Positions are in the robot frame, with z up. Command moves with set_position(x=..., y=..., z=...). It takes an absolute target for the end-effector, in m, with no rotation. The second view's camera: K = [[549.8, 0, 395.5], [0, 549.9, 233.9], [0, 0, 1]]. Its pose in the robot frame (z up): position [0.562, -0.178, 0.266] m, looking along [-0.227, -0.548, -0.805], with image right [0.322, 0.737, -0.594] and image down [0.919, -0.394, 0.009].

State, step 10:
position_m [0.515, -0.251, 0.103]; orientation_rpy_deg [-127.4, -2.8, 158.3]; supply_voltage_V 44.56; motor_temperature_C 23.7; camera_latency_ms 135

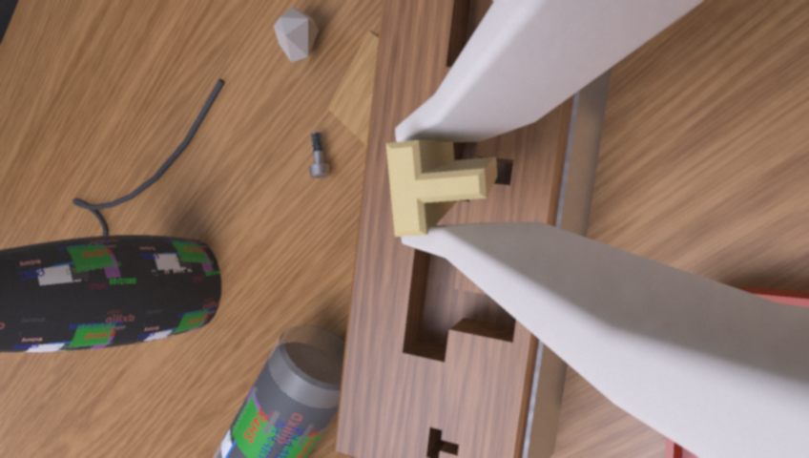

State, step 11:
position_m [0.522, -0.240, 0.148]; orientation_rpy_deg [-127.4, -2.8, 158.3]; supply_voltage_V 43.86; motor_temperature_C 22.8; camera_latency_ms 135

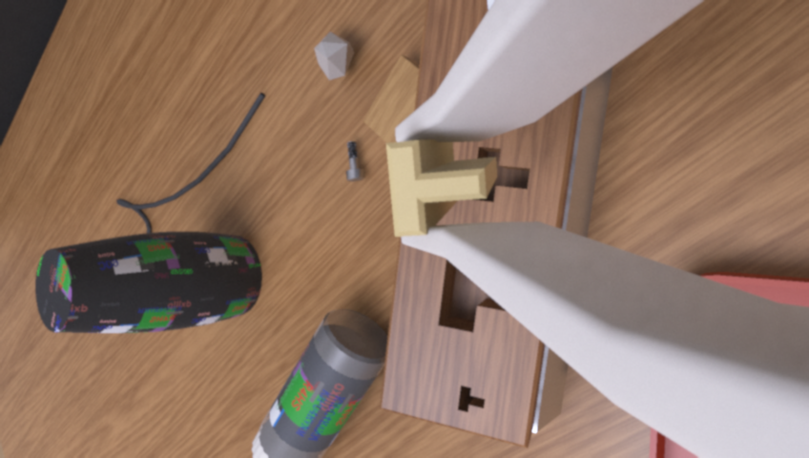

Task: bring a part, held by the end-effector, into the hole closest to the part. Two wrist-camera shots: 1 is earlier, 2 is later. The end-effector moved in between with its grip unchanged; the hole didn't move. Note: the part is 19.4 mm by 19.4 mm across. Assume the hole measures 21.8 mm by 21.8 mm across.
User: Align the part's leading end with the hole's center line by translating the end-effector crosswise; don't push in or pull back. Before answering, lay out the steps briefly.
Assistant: Now at [0.522, -0.240, 0.148]
Move by [0.000, 0.002, -0.001]
x: 0.522 + 0.000 = 0.522
y: -0.240 + 0.002 = -0.238
z: 0.148 - 0.001 = 0.147
So: set_position(x=0.522, y=-0.238, z=0.147)
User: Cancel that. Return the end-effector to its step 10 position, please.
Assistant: set_position(x=0.515, y=-0.251, z=0.103)
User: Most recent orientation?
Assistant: [-127.4, -2.8, 158.3]
